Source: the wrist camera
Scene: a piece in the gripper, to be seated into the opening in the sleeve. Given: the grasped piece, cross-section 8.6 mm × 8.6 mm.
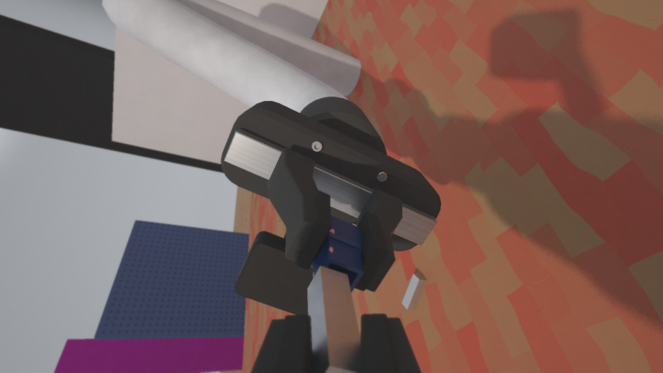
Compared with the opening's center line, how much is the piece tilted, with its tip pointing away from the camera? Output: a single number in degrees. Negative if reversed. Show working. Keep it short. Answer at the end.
If it were straight, the piece would be seen about 40° from end-on
It's seen about 42° from end-on
Its rear end leans 42 - 40 = 2° farther from the camera, so its tip points closer to the camera
=> -2

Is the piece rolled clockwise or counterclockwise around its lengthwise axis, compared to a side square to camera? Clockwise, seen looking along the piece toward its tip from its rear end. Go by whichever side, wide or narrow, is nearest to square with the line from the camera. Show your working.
Across its tip, its midline runs from (313, 277) to (340, 285)
Square to the camera, that would run from (312, 283) to (342, 279)
So it's rolled about 31° clockwise
=> clockwise

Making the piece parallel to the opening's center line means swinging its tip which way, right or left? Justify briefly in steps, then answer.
Tip at (327, 281)
20 mm back along its center line: (334, 344)
If it were straight, that would be at (327, 342)
The difference has a component of 6.9 px right
At about 4.45 px/mm, that's 6.9 / 4.45 = 1.6 mm
Its rear end leans asin(1.6 / 20) = 5° that way, so its tip points left
=> right

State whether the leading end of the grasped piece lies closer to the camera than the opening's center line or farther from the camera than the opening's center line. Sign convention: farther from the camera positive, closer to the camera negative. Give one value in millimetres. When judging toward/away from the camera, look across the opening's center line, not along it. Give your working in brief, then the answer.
Tip at (327, 281), opening at (337, 280)
Gap along the axis ≈ 2.0 mm
Pushed straight in, it lands at (327, 276)
Its miss has a component of 3.6 px closer to the camera
Scale that way ≈ 2.82 px/mm
Offset = 3.6 / 2.82 = 1.3 mm
=> -1.3
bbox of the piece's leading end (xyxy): [307, 265, 347, 296]
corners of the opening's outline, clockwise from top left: (330, 262), (358, 273), (344, 296), (316, 286)
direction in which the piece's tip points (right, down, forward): [-0.13, -0.36, 0.93]
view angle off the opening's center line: 39°
